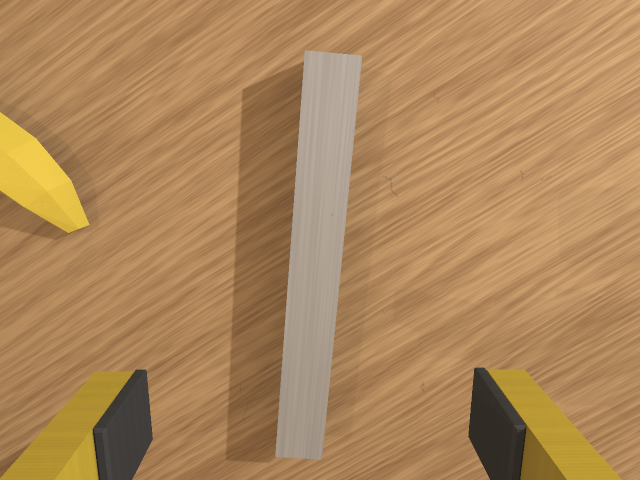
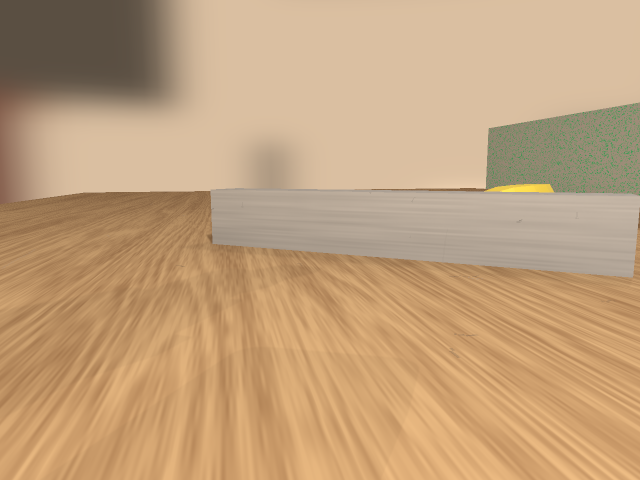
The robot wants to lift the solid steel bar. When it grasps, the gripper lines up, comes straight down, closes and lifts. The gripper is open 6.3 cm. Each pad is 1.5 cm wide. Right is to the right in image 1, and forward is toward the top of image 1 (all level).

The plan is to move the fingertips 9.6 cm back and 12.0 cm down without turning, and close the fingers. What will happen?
It swings in the fingers, since they grip too far from its center of mass.
